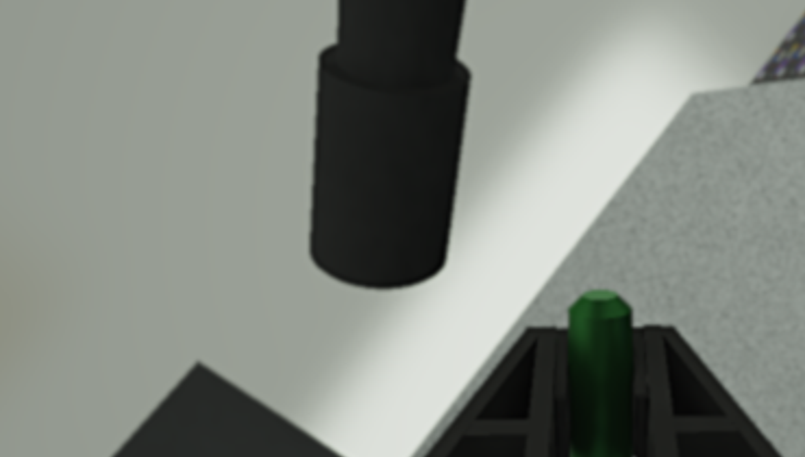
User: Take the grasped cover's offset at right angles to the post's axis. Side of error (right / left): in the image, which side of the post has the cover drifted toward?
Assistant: Left

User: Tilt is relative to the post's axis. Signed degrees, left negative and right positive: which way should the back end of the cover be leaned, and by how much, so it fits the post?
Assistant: -9°

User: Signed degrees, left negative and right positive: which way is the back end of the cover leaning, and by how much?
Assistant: +9°

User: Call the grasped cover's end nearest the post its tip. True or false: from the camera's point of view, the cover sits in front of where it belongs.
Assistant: True

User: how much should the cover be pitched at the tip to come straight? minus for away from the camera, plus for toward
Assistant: +18°
